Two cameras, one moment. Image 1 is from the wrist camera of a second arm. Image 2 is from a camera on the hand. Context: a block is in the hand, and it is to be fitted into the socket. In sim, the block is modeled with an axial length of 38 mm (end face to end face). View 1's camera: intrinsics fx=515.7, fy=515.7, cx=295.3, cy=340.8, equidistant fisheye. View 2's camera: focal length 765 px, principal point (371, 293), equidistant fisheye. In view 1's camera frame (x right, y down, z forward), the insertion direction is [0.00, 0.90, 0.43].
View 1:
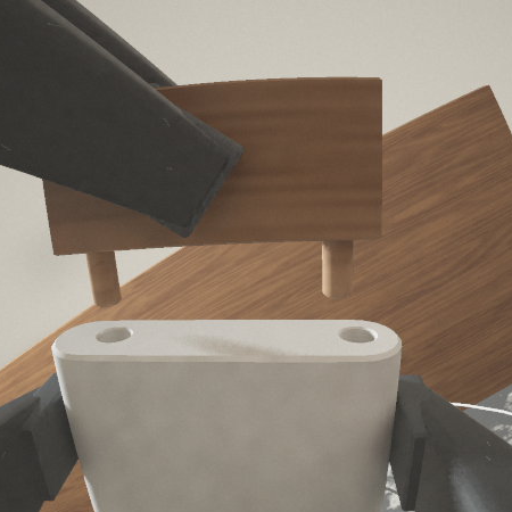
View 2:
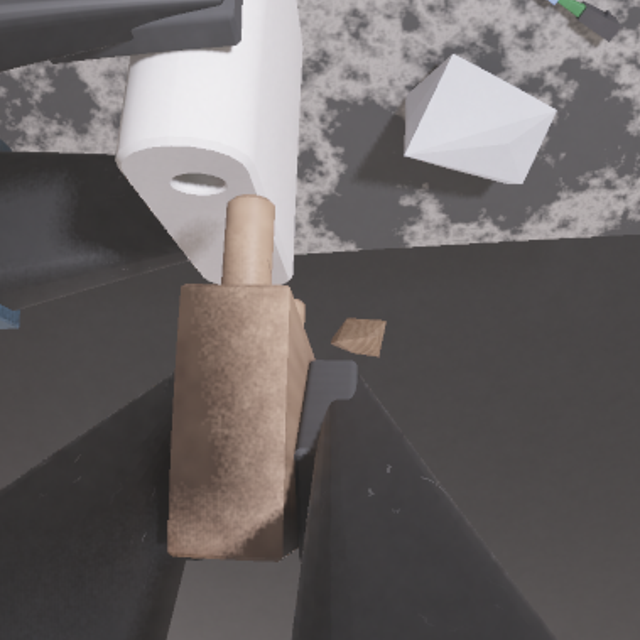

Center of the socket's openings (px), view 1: (232, 334)
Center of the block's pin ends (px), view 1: (218, 298)
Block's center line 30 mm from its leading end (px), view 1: (206, 132)
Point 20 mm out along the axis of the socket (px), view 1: (227, 220)
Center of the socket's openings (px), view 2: (229, 240)
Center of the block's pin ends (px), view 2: (273, 261)
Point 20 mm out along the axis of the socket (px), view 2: (222, 377)
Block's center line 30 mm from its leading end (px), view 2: (265, 480)
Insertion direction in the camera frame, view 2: [0.01, -0.97, 0.24]
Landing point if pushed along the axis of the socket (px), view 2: (274, 233)
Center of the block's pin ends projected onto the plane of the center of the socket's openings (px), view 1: (220, 318)
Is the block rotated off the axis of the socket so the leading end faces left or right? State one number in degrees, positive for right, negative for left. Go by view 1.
1.8
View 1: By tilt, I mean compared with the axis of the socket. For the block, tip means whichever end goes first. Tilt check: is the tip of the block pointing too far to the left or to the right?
right
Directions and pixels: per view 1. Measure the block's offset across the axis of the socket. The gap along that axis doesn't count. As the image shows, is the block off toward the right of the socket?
No
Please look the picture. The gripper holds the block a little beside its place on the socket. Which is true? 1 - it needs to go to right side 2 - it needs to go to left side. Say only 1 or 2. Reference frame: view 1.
1
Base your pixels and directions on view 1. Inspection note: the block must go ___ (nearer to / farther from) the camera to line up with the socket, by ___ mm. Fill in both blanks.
Nearer to, 7.4 mm
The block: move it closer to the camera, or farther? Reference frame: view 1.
Closer
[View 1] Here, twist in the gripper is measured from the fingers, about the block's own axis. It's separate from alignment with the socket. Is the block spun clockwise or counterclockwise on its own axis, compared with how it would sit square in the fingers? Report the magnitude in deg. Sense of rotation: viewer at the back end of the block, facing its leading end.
0.0°
